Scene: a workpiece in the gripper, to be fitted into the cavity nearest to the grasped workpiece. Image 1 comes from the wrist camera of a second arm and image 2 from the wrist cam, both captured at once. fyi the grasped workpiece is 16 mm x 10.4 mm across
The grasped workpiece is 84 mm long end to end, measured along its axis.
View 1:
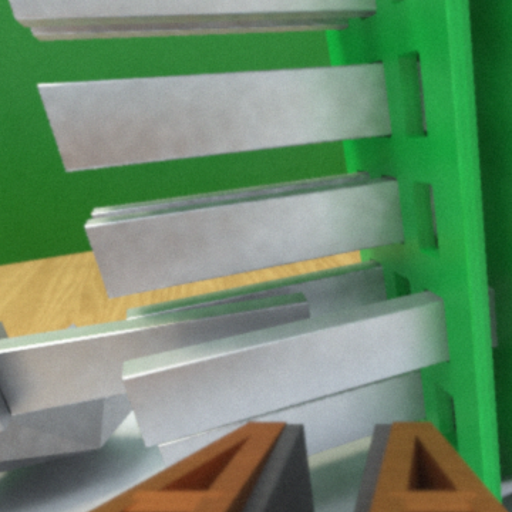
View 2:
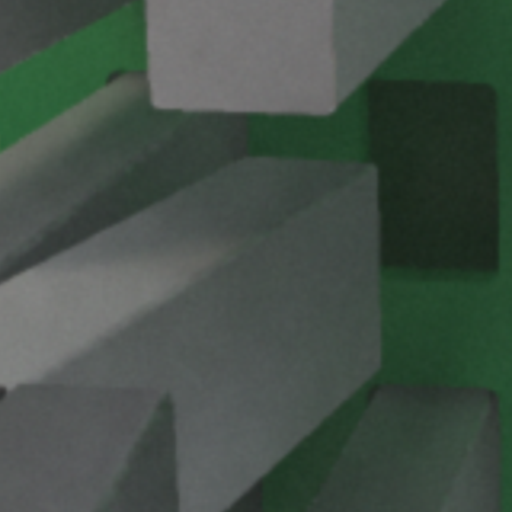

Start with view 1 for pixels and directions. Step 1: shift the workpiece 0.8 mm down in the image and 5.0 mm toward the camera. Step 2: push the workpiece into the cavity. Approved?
Not yet. Swing the workpiece's rear end 4° down in the image and 5° toward the camera, pivoting on its tip. Then make that move, and guide it straight in.
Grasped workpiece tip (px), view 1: (309, 324)
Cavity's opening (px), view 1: (404, 304)
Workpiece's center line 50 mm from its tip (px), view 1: (105, 359)
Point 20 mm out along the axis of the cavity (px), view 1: (337, 320)
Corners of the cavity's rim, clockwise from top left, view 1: (393, 270), (409, 279), (416, 339), (400, 327)
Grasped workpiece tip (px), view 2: (312, 264)
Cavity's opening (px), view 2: (429, 182)
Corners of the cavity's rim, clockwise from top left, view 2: (358, 78), (497, 83), (499, 283), (363, 278)
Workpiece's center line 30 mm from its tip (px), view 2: (174, 361)
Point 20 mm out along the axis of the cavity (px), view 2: (391, 236)
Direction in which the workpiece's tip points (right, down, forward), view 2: [0.10, -0.30, 0.95]
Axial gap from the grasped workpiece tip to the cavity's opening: 26.5 mm
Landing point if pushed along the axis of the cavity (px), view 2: (371, 190)
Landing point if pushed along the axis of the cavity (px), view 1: (398, 303)
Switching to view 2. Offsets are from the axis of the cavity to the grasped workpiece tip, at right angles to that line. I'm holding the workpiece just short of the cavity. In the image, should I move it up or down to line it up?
up
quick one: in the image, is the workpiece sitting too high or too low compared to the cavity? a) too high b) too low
b
